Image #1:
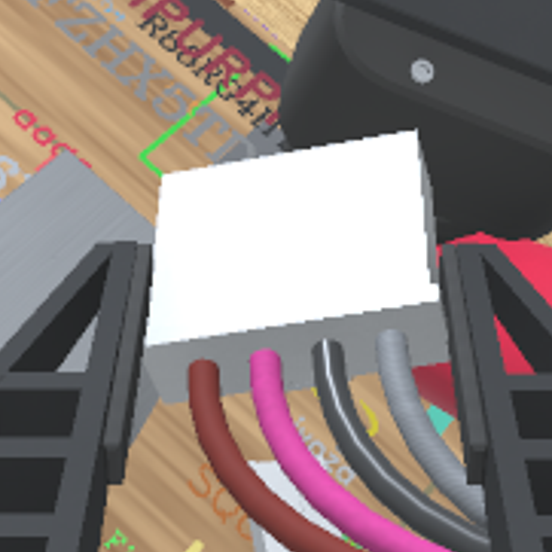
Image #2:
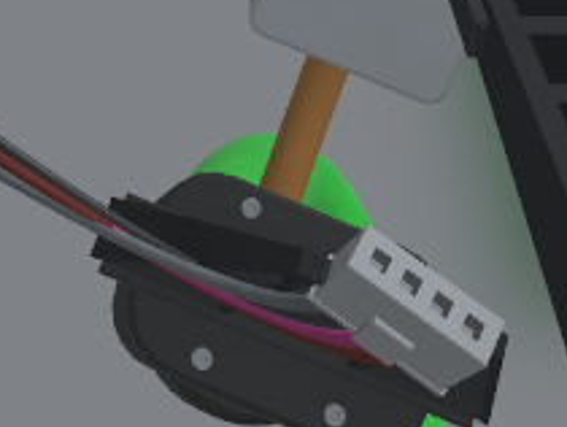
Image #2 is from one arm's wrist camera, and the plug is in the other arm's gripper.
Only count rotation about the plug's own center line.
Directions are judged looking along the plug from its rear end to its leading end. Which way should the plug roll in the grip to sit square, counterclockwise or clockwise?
Clockwise

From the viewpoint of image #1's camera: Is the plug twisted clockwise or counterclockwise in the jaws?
Counterclockwise

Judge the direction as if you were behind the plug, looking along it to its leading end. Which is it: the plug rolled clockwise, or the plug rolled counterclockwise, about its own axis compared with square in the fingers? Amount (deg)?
14 degrees counterclockwise

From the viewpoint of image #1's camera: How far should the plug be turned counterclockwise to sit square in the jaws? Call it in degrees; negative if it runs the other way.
-14
